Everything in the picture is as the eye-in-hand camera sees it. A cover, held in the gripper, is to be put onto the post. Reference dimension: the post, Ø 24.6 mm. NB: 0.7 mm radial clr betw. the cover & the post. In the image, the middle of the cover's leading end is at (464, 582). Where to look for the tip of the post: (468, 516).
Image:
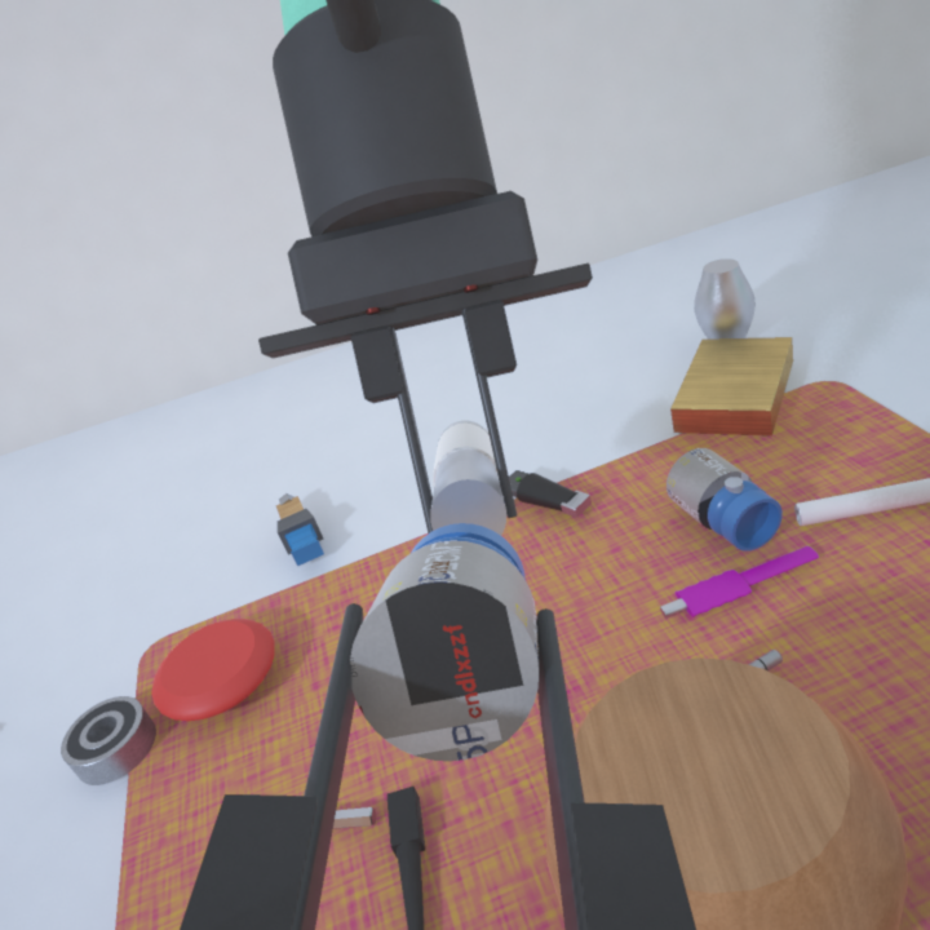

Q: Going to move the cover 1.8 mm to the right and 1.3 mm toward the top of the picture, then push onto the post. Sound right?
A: Not yet. Tilt the cover's tail end 4 degrees to the right, pivoting on its leading end. Then make that move, and slide it straight on.
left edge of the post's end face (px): (430, 516)
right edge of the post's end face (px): (506, 516)
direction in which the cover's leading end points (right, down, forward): [0.07, -0.17, 0.98]
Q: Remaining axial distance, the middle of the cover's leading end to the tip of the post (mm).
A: Can't tell exactly from nearly end-on: about 46 to 74 mm. A side view would settle it.
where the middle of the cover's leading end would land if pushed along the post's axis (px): (463, 520)
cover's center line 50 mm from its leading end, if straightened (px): (466, 666)
